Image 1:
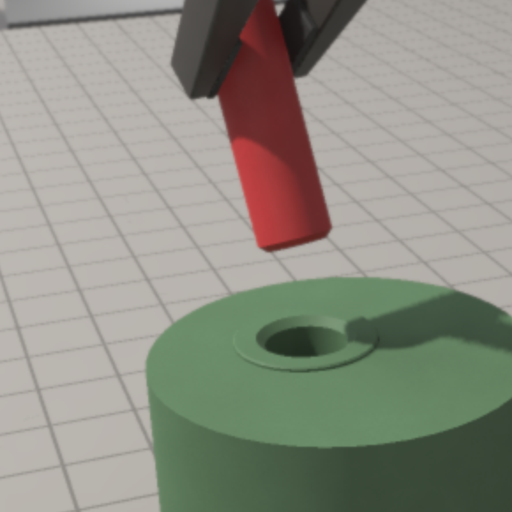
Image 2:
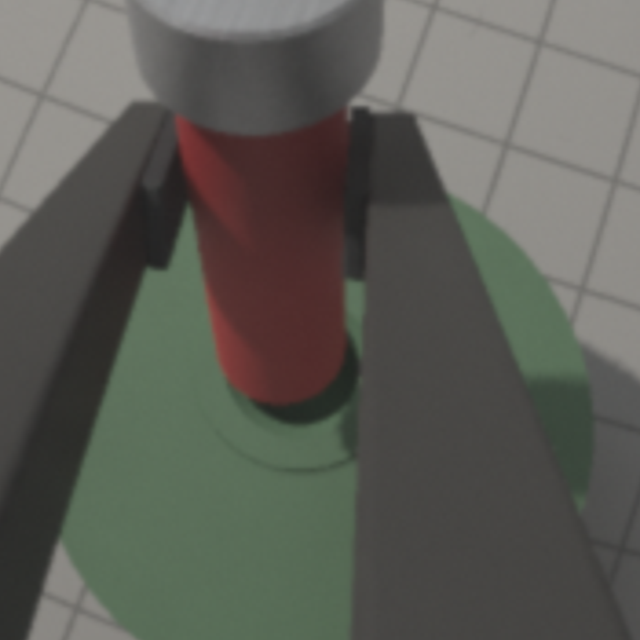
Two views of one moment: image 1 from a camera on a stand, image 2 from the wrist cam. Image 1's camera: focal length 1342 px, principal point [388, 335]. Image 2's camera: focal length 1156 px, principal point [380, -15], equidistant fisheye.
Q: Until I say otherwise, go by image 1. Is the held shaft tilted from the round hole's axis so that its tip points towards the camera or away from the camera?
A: towards

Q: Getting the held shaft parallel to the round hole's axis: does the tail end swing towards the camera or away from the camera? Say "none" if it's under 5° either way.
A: towards

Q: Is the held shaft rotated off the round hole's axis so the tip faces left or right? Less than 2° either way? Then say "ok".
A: right

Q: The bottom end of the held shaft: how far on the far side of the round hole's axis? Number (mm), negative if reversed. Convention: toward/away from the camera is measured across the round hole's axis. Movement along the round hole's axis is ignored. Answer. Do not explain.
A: -0.6
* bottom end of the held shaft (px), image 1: [297, 245]
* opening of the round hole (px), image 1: [306, 335]
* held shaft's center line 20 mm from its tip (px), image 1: [273, 153]
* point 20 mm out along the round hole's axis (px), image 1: [302, 251]
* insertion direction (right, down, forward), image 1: [0.02, 0.91, 0.42]
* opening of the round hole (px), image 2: [298, 364]
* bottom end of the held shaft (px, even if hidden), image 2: [281, 351]
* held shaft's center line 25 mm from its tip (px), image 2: [273, 252]
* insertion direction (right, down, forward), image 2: [-0.02, 0.39, 0.92]
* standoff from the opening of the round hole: 21.7 mm
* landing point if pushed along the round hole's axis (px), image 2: [290, 363]
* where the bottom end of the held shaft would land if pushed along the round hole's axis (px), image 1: [301, 336]

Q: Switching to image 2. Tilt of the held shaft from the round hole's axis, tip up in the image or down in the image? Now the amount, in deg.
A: 22° down
